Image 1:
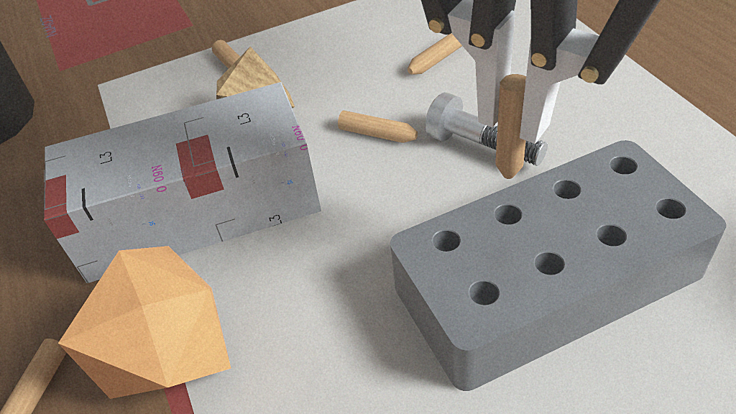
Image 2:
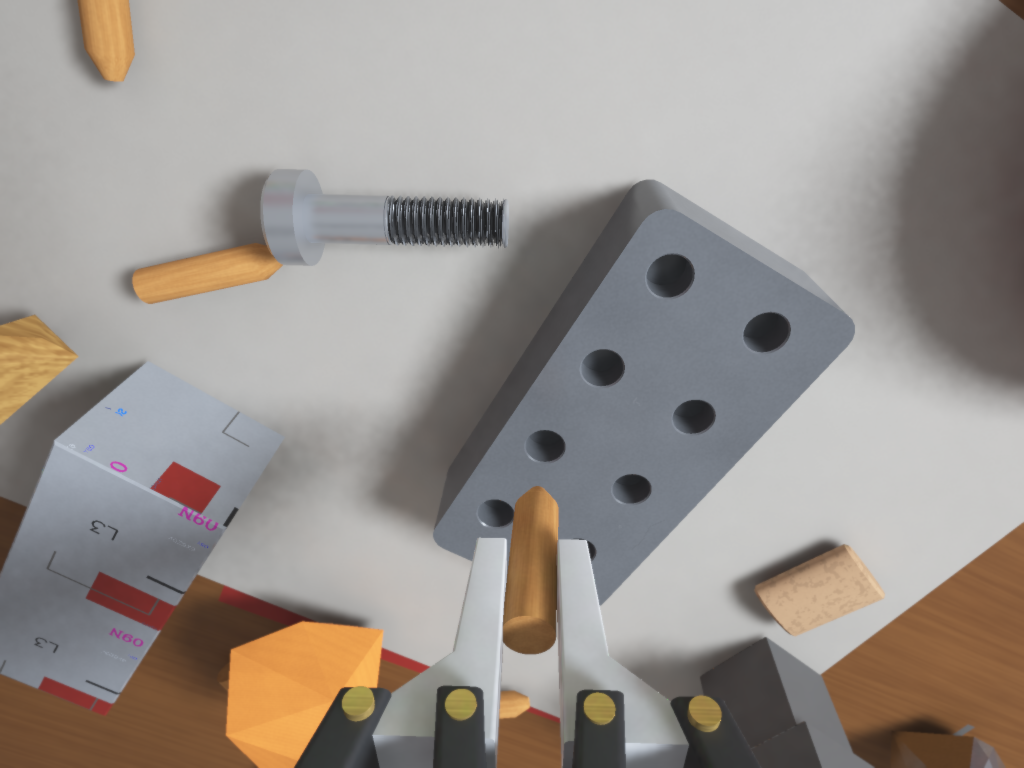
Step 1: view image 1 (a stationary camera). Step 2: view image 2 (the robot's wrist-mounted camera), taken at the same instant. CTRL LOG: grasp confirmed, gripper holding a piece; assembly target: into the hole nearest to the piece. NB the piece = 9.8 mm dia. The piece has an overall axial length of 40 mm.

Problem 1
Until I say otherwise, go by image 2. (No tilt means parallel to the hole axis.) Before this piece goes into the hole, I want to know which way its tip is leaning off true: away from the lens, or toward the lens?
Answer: Away from the lens
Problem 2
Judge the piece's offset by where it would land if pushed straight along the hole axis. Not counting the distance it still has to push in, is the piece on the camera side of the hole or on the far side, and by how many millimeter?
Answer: On the camera side, 0.8 mm.
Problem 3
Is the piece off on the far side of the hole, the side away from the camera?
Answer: No
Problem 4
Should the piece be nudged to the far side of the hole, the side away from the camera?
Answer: Yes
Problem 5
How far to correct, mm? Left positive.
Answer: -1.5 mm
